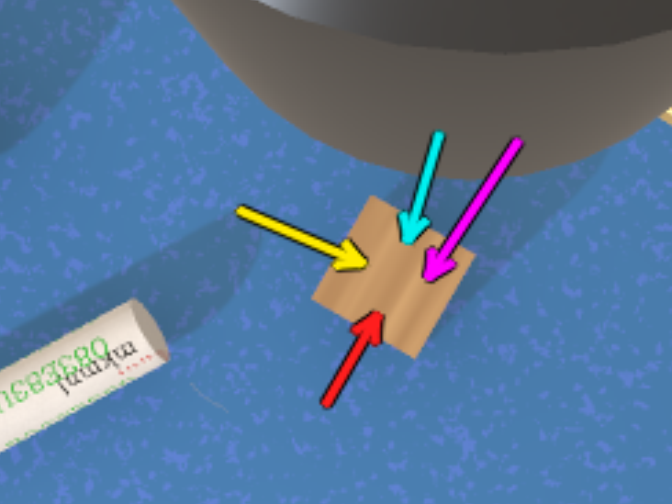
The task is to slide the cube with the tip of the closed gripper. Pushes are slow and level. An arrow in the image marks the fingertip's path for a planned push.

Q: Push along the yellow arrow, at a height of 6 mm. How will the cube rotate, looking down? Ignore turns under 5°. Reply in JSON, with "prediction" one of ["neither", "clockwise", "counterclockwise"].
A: {"prediction": "neither"}
